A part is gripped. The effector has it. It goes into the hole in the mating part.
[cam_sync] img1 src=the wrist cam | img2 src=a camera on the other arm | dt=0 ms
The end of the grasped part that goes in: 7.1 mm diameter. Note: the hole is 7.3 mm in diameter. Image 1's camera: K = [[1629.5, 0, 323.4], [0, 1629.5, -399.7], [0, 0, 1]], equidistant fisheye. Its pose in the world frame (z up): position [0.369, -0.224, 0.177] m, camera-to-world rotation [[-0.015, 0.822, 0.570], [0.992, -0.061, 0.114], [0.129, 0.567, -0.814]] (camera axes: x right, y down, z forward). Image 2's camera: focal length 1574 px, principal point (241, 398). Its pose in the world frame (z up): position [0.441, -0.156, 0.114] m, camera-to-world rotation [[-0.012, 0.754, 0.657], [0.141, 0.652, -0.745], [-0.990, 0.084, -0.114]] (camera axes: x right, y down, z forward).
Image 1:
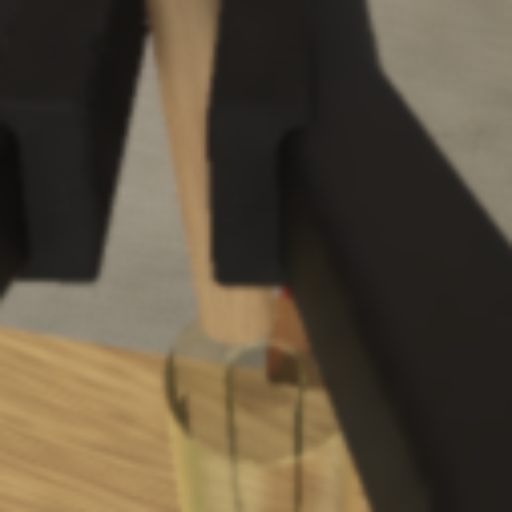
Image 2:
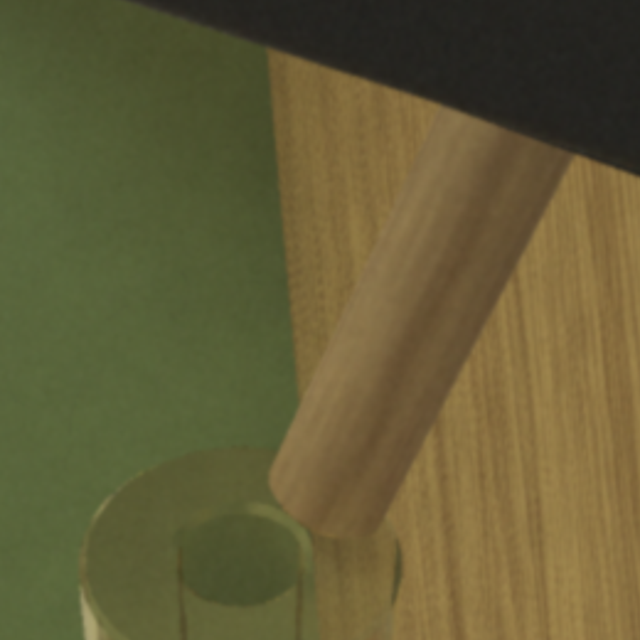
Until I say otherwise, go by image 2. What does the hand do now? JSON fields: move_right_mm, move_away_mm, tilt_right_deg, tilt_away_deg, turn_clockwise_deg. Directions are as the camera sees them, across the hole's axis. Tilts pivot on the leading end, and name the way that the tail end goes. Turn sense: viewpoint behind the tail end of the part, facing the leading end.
{"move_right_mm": -4.7, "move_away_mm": -2.5, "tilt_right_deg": -20, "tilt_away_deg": -8, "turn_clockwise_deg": 0}
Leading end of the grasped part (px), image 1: (240, 324)
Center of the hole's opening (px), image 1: (263, 376)
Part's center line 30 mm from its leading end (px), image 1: (196, 56)
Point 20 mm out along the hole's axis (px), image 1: (261, 268)
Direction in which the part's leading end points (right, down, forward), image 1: [0.10, 0.96, 0.26]
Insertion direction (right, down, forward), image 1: [-0.02, 0.81, 0.58]
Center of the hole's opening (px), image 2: (240, 552)
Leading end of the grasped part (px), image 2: (322, 503)
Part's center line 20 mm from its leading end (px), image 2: (467, 211)
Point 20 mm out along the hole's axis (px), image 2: (239, 271)
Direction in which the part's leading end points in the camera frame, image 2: [-0.34, 0.78, 0.52]
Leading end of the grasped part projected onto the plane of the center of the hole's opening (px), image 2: (321, 523)
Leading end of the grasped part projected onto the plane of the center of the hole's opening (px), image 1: (240, 332)
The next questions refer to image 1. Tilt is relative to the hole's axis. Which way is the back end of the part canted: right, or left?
It's canted left.
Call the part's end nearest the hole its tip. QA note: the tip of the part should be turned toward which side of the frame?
Left
